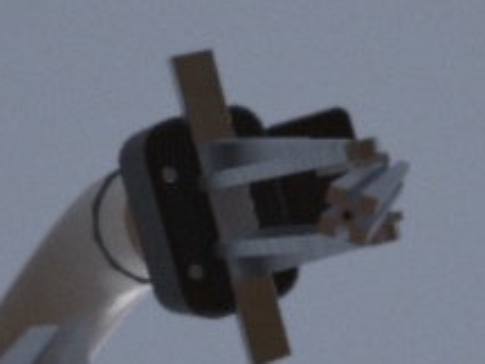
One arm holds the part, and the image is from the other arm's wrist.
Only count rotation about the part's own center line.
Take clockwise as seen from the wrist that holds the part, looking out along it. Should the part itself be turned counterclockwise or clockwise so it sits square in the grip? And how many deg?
clockwise, 30 deg
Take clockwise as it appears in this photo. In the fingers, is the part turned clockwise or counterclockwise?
clockwise
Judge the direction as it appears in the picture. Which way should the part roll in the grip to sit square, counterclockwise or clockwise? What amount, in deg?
counterclockwise, 30 deg
